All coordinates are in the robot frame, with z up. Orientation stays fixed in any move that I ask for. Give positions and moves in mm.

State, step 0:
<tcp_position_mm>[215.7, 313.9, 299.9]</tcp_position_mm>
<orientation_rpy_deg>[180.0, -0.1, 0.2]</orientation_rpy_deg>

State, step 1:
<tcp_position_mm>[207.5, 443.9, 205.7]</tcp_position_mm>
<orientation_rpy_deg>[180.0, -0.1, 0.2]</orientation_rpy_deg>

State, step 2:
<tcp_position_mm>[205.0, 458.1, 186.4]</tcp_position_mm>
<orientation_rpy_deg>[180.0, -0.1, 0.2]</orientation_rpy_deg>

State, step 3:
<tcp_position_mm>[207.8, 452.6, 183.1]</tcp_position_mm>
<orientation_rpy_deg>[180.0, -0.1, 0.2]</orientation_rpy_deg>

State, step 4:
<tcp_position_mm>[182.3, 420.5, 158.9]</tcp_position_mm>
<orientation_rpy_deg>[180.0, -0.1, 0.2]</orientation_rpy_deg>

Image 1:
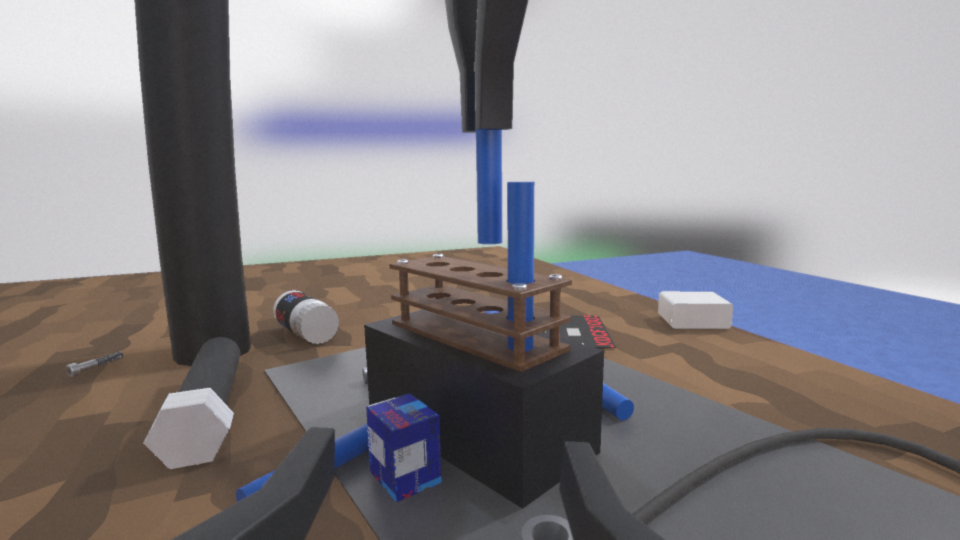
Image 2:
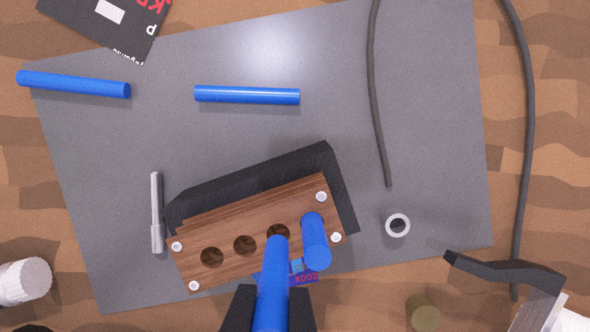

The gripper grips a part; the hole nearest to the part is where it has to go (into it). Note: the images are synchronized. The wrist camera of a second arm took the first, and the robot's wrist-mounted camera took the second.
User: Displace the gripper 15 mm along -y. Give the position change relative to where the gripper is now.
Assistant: [0.0, -15.0, 0.0]
